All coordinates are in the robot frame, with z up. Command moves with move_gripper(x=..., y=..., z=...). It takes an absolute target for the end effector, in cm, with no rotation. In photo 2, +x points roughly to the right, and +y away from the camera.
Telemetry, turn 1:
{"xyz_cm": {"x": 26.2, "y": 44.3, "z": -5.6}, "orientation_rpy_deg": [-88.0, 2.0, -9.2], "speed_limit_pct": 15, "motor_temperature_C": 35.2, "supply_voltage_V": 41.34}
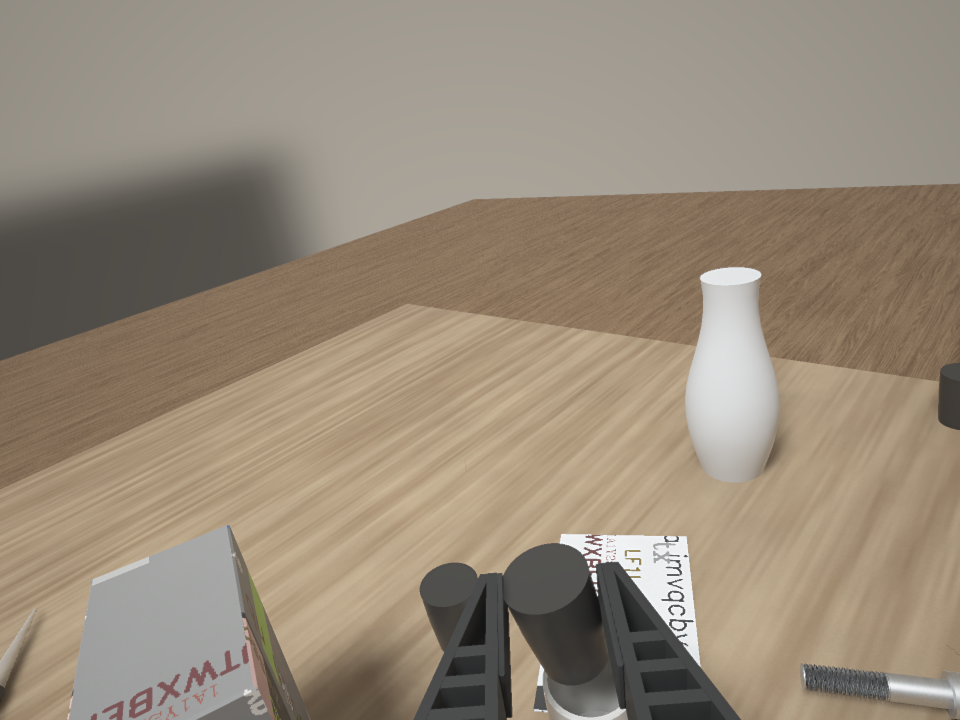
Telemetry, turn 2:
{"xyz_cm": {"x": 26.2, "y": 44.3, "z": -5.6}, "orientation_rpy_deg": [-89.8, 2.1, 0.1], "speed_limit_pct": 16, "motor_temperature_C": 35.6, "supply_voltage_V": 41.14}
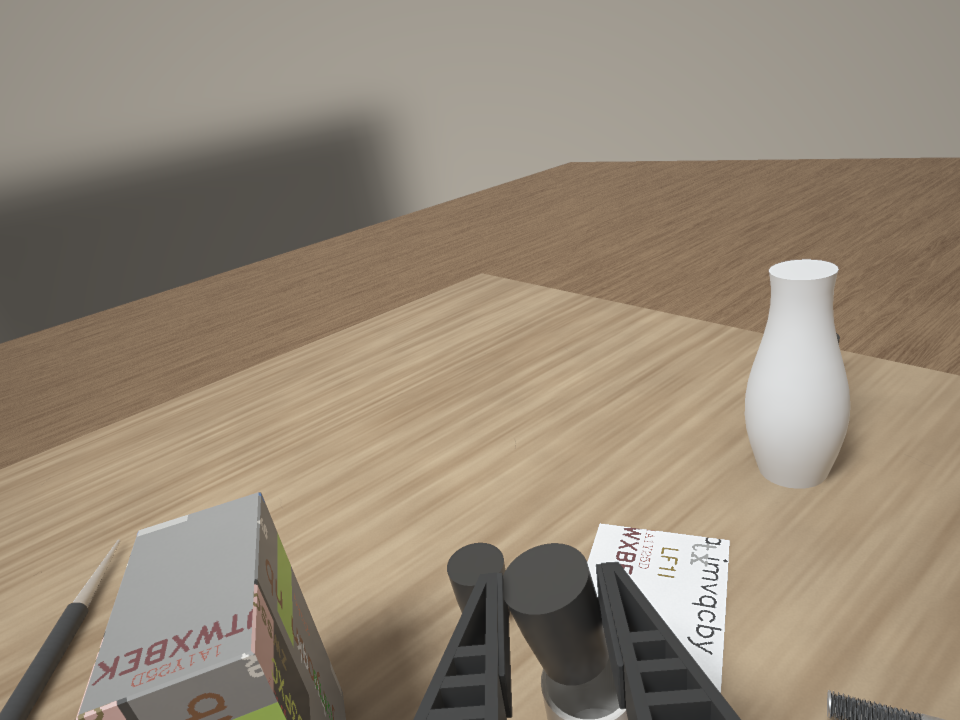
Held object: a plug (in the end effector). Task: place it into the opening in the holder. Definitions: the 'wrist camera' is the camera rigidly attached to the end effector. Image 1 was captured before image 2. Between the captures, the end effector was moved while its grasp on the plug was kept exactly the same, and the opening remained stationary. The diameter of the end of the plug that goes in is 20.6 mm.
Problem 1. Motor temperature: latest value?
35.6 C
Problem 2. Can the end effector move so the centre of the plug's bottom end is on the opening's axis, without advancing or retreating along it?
move_gripper(x=26.4, y=44.0, z=-5.6)
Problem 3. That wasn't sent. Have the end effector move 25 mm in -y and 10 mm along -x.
move_gripper(x=25.2, y=41.8, z=-5.6)
